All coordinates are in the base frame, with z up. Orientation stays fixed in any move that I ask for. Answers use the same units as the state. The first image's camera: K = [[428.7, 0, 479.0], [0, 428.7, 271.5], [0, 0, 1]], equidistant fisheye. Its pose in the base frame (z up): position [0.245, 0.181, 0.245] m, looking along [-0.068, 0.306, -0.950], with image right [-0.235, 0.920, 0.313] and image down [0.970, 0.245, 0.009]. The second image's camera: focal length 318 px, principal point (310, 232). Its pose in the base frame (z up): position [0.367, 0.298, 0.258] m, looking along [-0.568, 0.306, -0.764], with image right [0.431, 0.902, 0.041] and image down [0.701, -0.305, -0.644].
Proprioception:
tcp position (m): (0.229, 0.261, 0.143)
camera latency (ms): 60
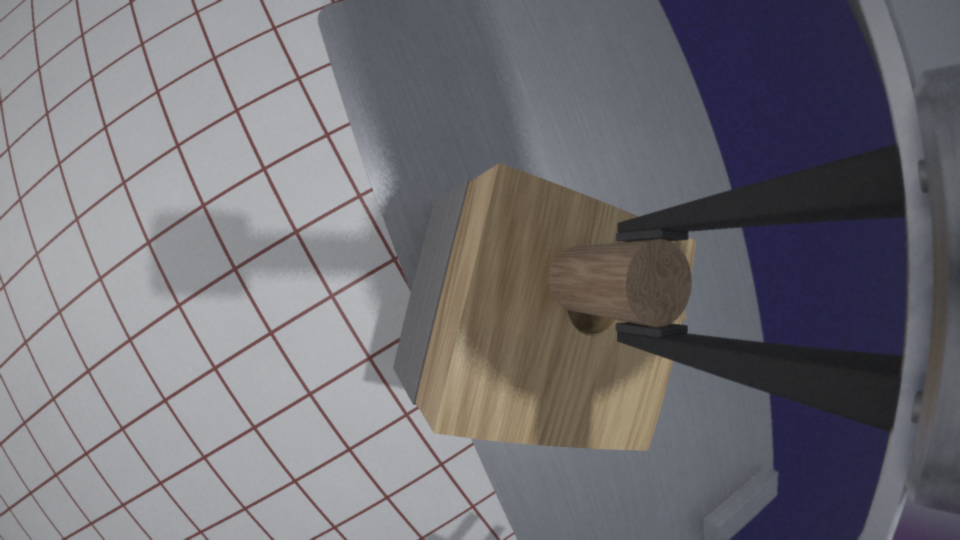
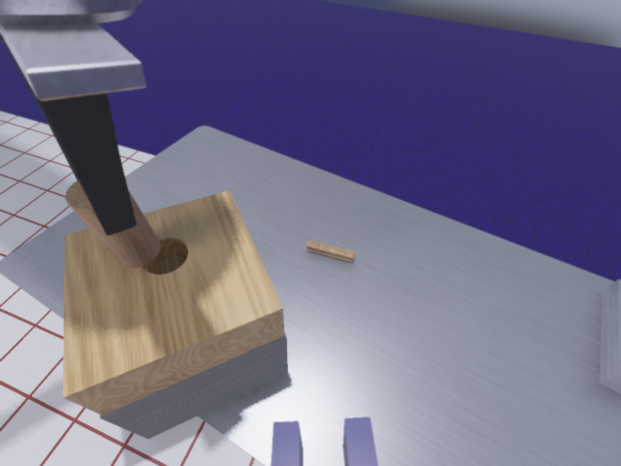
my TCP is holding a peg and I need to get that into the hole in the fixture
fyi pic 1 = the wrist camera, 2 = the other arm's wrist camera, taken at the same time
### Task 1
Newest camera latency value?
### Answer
60 ms
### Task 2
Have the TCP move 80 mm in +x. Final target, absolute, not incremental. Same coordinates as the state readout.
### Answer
(0.309, 0.261, 0.143)
